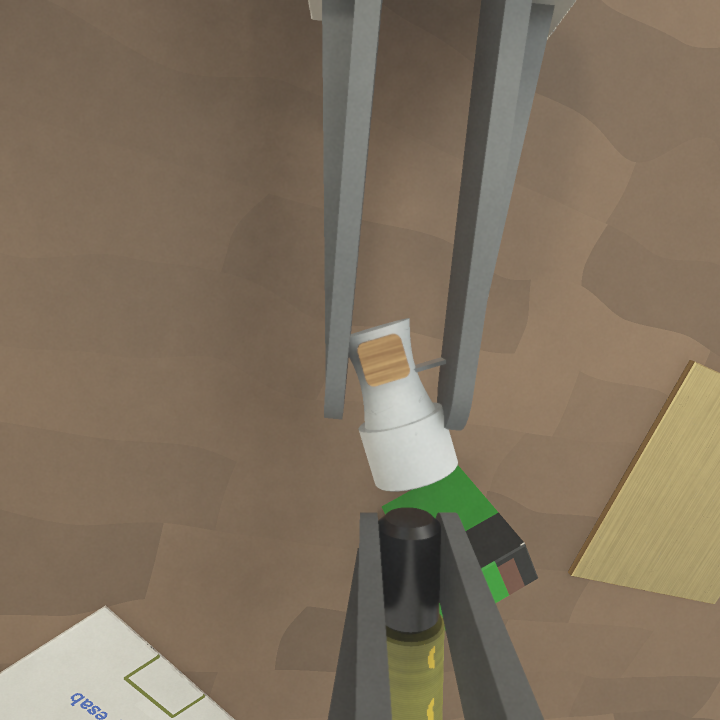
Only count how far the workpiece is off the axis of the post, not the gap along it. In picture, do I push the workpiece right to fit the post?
No
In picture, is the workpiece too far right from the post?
Yes
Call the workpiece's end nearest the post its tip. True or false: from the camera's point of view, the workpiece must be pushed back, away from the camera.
False
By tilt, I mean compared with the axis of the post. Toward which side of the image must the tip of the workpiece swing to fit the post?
Left
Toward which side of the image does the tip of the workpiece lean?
Right
